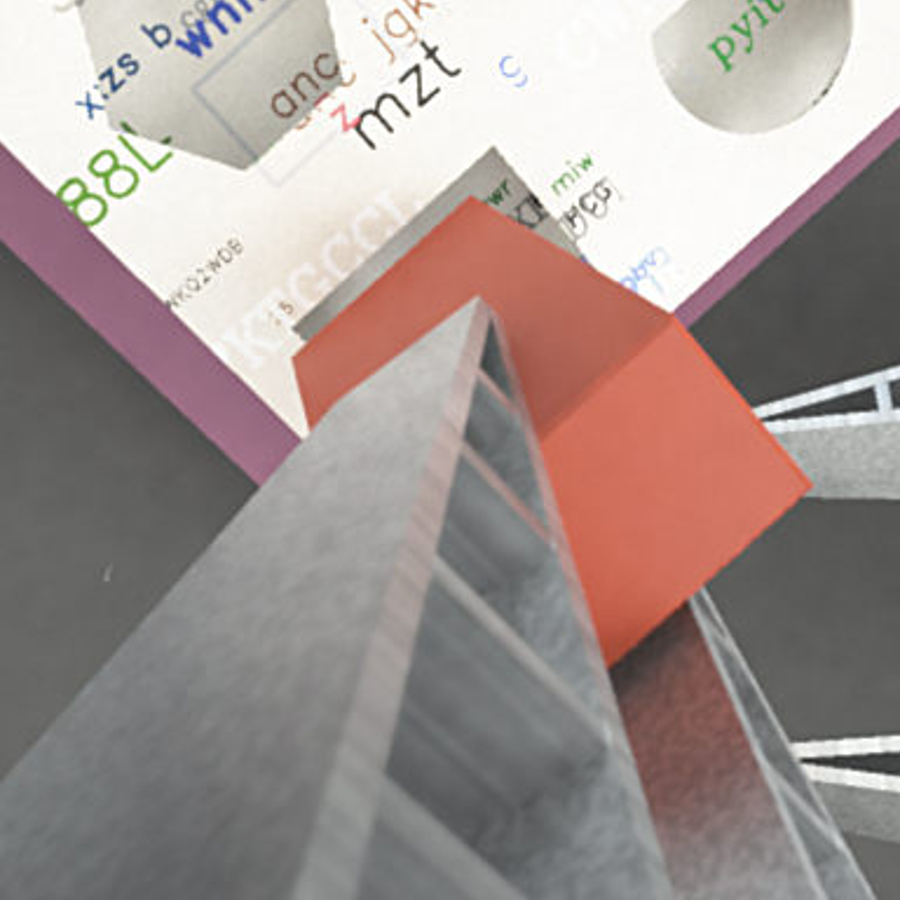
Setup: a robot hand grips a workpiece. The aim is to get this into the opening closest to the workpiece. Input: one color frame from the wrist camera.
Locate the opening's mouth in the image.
(448, 298)

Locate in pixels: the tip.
(426, 326)

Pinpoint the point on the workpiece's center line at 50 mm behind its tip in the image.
(499, 423)

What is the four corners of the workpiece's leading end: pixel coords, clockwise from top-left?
(295, 356), (469, 199), (553, 297), (385, 449)

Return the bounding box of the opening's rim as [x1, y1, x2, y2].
[290, 143, 599, 446]

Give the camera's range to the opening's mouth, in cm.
18.8 cm

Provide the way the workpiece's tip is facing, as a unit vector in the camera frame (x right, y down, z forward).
[-0.23, -0.27, 0.94]

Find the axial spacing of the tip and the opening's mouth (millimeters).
2.3 mm

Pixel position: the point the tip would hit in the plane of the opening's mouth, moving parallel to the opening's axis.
(423, 323)

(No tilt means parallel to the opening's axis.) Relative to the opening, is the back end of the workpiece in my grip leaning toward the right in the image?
No

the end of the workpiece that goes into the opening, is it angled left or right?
right

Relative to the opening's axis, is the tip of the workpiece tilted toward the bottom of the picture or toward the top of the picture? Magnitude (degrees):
down, 2°

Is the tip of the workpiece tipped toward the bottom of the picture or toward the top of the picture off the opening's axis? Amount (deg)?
down, 2°

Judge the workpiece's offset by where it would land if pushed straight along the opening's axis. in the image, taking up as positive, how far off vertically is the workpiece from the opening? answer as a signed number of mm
-3.1 mm

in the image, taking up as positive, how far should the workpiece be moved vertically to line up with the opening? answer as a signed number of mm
+3.1 mm
